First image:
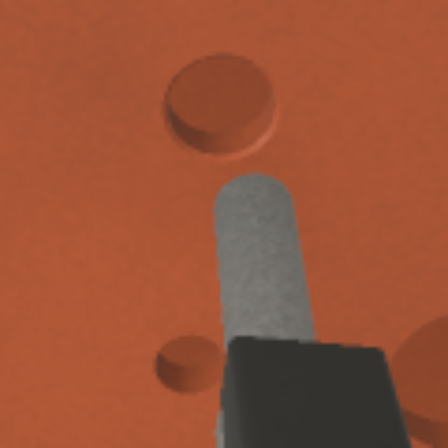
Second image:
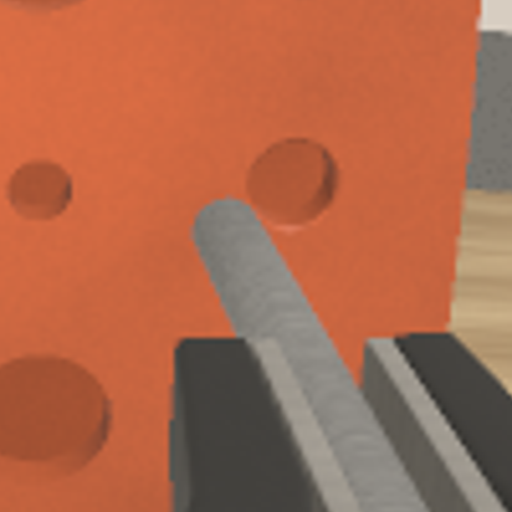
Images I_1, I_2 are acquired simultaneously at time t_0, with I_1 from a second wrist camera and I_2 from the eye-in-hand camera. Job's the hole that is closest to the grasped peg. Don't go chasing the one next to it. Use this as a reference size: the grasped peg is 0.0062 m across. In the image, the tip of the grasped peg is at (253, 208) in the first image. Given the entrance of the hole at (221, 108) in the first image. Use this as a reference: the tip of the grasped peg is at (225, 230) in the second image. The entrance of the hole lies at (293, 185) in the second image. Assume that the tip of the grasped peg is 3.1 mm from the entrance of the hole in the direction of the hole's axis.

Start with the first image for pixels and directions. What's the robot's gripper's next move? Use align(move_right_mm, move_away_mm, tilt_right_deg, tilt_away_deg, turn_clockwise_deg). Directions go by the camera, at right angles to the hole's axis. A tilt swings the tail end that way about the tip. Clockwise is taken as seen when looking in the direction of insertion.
align(-1.3, -7.4, 1, 0, 0)
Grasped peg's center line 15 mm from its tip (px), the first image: (266, 313)
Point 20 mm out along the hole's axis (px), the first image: (239, 237)
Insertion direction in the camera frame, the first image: [-0.06, -0.46, 0.88]
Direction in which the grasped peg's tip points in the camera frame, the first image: [-0.04, -0.47, 0.88]
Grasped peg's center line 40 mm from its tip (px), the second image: (335, 444)
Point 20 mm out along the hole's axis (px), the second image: (351, 268)
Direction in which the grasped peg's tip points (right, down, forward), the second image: [0.00, -0.33, 0.94]
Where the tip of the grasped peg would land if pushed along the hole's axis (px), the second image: (219, 218)
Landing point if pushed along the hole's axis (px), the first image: (250, 190)

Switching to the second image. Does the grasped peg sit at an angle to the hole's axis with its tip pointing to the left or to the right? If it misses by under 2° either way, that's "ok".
ok
